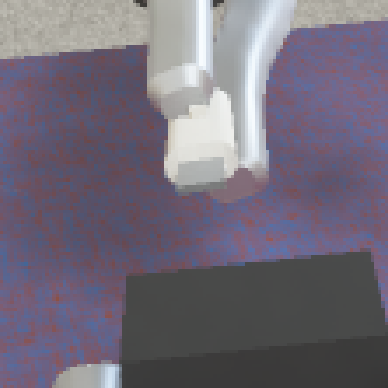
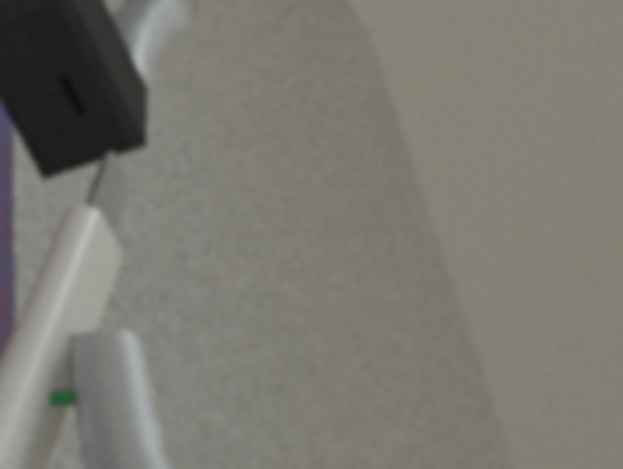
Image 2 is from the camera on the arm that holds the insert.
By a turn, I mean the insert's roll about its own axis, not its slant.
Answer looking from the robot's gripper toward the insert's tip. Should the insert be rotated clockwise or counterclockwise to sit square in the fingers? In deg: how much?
21° clockwise
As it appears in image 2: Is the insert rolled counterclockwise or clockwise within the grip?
Counterclockwise
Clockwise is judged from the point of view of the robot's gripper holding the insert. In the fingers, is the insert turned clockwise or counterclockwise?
Counterclockwise
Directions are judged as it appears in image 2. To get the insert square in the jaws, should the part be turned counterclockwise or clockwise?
Clockwise
